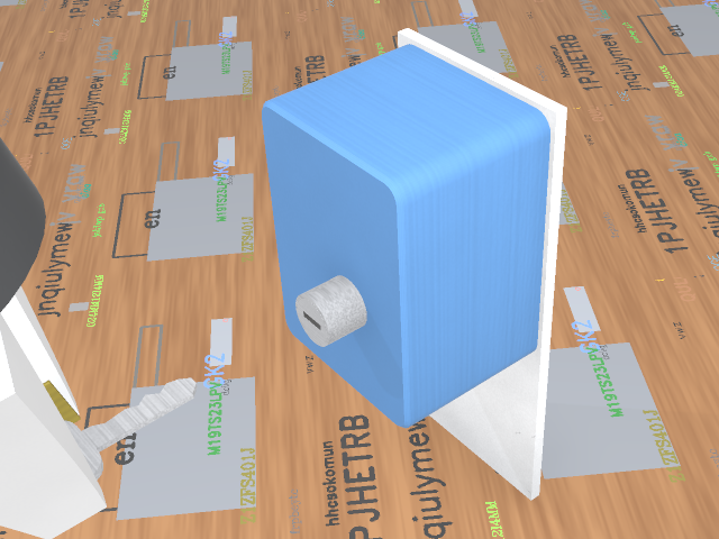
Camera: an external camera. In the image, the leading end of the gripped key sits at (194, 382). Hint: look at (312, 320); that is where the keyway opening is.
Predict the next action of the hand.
It's lined up and straight, so push it straight in.
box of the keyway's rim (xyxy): [303, 310, 321, 330]
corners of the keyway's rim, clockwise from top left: (303, 310), (320, 325), (321, 330), (303, 316)
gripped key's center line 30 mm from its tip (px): (98, 436)
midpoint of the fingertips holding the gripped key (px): (65, 468)
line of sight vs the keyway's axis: 66 degrees
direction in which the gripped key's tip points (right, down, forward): [0.78, -0.43, 0.46]
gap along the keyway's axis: 40.5 mm
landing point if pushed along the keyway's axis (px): (312, 320)
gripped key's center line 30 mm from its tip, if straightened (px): (97, 433)
